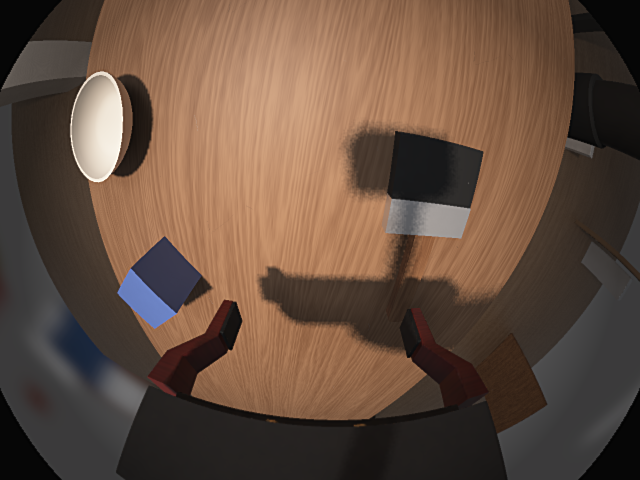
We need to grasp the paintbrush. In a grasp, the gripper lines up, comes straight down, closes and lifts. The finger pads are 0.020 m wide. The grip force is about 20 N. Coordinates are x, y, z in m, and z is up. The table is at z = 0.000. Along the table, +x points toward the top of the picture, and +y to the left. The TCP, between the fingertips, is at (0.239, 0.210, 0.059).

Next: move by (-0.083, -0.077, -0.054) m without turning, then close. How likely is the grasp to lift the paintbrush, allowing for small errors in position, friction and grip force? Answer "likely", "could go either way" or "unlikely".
unlikely

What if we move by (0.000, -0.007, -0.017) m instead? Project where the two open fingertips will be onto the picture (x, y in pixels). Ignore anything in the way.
(255, 295) and (406, 300)

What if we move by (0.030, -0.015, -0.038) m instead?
(267, 243) and (417, 249)

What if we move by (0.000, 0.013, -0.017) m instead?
(231, 292) and (380, 301)

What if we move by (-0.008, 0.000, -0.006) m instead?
(245, 312) and (398, 319)

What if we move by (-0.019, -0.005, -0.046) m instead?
(266, 287) and (391, 292)

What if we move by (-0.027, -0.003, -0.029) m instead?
(261, 307) and (390, 312)

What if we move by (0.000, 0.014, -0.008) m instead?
(225, 301) and (380, 310)
